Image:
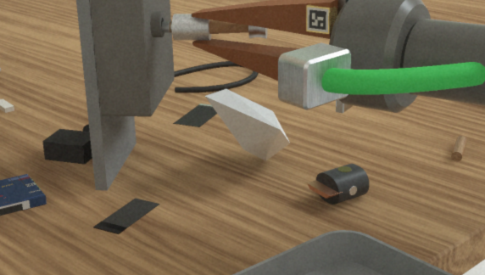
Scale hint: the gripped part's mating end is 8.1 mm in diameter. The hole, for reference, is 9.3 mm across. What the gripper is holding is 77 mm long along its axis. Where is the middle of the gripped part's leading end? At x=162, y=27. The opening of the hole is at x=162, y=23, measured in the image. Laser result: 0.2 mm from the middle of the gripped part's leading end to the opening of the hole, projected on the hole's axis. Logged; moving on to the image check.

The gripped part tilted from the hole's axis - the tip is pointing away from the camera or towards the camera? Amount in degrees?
0 degrees
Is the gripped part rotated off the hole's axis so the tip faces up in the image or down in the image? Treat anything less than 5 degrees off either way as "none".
none
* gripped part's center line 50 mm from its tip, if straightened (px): x=229, y=27
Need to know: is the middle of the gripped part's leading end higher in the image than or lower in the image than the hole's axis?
lower
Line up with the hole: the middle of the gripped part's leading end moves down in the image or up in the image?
up
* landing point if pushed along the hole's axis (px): x=162, y=27
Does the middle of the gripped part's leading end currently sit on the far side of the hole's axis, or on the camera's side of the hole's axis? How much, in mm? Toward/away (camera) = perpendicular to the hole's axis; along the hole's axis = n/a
Unclear from this view: somewhere between 3.0 mm to the camera's side and 12.0 mm to the far side. A closer look or another angle would help.
